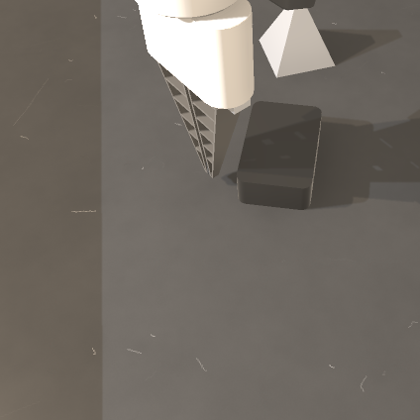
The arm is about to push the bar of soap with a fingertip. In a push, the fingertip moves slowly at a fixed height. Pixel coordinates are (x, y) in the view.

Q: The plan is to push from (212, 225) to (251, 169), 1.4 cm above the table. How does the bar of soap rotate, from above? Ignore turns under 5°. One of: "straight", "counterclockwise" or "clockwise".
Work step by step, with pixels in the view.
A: In the view, it goes mostly up.
The center of mass is at (280, 153).
The push's line passes left of the center of mass.
Pushing up, left of the center of mass, turns it clockwise.
Answer: clockwise
